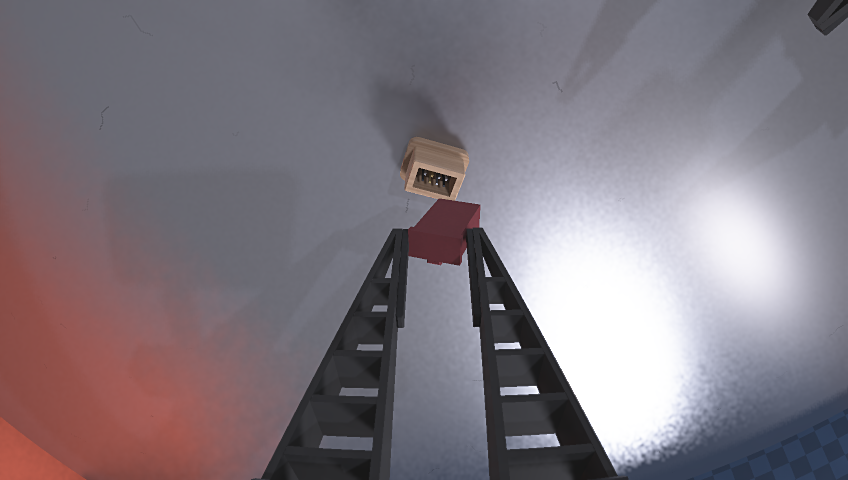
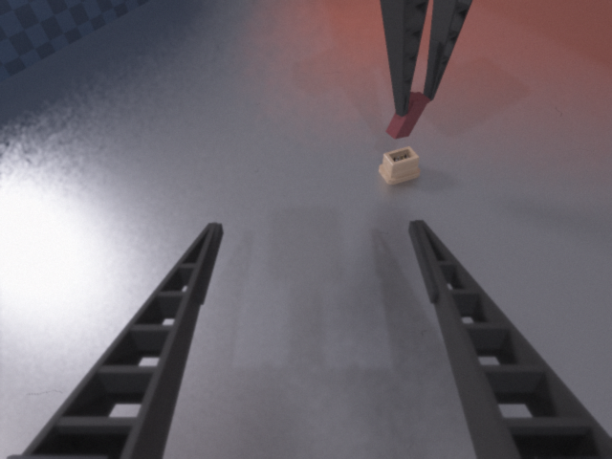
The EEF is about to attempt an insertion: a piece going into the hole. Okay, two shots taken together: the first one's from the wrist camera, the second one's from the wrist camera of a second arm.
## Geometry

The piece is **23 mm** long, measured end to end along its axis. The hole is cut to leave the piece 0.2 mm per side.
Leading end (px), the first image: [459, 212]
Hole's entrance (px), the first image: [434, 182]
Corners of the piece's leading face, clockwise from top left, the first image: [439, 197], [480, 204], [479, 226], [438, 220]
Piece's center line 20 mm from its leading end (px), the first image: [438, 241]
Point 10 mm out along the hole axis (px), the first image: [434, 198]
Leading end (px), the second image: [397, 134]
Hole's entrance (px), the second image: [401, 155]
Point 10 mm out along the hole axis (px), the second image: [403, 141]
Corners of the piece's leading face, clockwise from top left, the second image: [385, 131], [399, 129], [408, 136], [394, 139]
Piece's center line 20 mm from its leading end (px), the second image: [414, 102]
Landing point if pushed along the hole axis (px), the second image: [393, 161]
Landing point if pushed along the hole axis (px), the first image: [456, 180]
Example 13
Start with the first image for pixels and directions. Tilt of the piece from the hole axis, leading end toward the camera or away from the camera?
Away
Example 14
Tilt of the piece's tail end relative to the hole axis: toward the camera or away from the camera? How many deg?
Toward, 10.6°
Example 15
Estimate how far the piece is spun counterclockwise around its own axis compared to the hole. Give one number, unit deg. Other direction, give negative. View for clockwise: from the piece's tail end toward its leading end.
18.3
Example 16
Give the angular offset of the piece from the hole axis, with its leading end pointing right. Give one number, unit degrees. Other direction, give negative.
19.0
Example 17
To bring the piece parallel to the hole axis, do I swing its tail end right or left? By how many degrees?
Right, 19.0°
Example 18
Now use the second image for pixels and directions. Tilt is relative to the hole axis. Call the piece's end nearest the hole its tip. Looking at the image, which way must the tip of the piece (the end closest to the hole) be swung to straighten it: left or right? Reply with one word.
right
